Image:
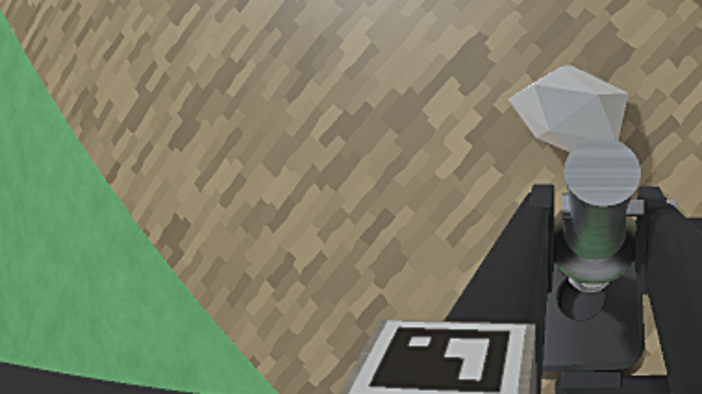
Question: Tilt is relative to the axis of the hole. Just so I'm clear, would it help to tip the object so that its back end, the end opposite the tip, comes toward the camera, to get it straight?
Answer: No

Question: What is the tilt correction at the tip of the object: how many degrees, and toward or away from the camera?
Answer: 2° toward the camera

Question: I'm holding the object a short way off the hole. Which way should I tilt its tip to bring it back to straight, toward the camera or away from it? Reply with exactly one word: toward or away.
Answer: toward

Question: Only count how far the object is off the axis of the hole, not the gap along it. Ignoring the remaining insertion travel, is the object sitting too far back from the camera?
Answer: Yes.

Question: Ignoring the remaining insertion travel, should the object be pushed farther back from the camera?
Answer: No.

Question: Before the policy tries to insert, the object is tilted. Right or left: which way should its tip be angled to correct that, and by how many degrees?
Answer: Right, 7 degrees

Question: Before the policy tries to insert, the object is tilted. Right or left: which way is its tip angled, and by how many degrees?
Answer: Left, 7 degrees

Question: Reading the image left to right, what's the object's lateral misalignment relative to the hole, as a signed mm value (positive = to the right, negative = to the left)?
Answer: +4.3 mm

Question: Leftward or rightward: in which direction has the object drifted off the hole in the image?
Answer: Rightward
